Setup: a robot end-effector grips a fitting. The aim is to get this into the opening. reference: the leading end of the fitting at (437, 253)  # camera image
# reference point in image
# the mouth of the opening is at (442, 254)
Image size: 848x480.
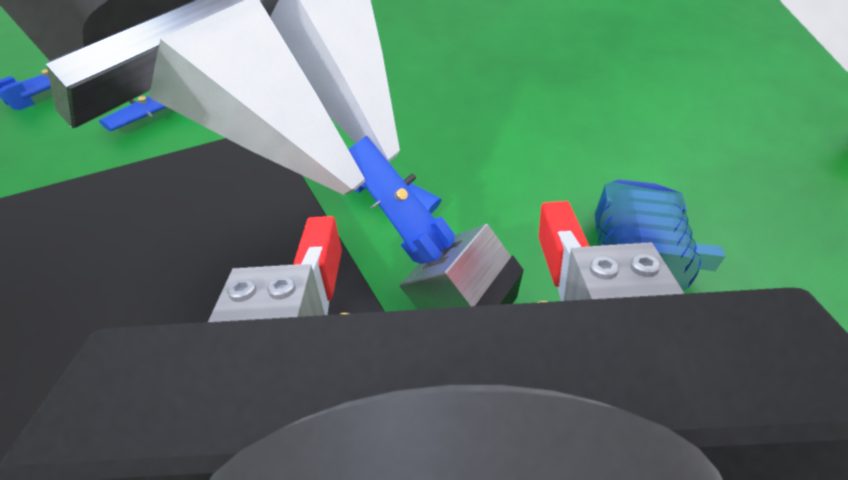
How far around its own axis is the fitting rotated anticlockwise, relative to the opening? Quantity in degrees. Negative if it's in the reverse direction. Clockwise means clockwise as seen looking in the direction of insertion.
-6

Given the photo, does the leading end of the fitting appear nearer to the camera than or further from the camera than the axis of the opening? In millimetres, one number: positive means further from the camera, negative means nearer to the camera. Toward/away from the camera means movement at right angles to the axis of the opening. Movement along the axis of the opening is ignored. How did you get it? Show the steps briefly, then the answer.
Leading end at (437, 253), opening at (442, 254)
Gap along the axis ≈ 0.6 mm
Pushed straight in, it lands at (438, 254)
Its miss has a component of 2.1 px further from the camera
Scale that way ≈ 0.89 px/mm
Offset = 2.1 / 0.89 = 2.4 mm
=> 2.4

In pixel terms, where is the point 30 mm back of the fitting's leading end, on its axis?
(375, 171)

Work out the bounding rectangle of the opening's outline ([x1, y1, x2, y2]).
[423, 240, 461, 268]

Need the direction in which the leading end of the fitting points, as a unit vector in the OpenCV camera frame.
[0.59, 0.77, 0.23]

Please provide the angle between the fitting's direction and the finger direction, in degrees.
0°

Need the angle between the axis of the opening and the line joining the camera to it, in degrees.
75°

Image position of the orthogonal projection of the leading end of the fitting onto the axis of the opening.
(440, 253)

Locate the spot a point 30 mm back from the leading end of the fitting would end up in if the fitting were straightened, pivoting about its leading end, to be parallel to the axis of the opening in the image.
(375, 171)
